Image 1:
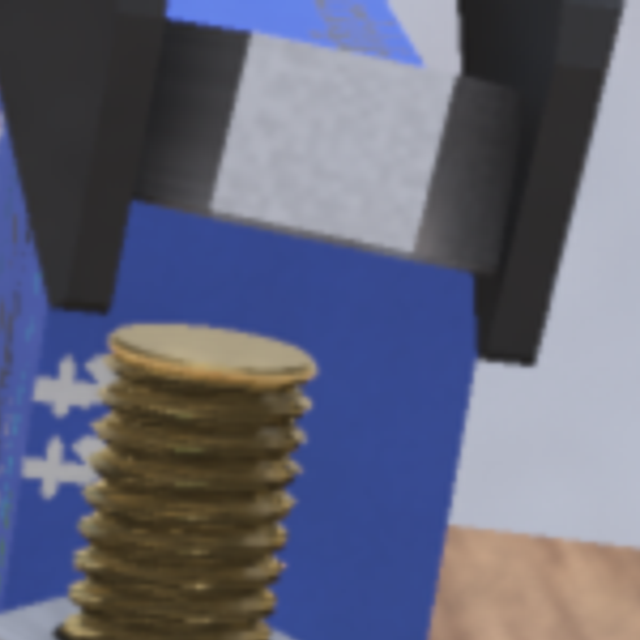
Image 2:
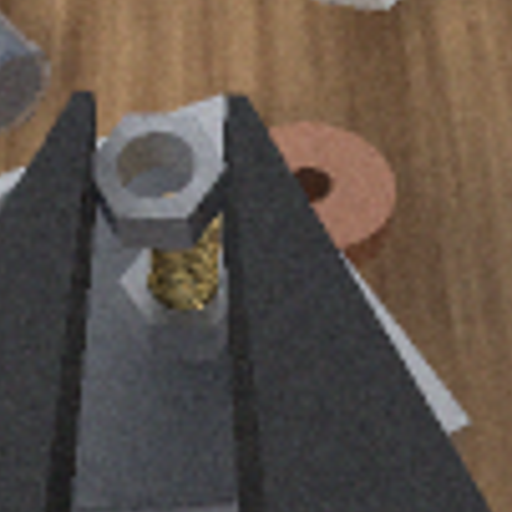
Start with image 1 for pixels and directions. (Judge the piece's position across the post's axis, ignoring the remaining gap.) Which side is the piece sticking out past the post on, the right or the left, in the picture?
right
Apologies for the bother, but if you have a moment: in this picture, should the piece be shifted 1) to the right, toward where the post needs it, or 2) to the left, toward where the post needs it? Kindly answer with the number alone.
2
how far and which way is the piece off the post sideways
2.6 mm right
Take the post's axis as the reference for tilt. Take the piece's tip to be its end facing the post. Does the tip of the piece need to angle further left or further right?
Further right
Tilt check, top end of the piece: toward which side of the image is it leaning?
Right
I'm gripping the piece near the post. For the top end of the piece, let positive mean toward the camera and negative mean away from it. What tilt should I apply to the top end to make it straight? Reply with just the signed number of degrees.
9
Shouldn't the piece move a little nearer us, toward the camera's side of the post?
Yes
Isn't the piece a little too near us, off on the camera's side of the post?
No
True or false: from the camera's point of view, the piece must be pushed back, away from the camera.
False
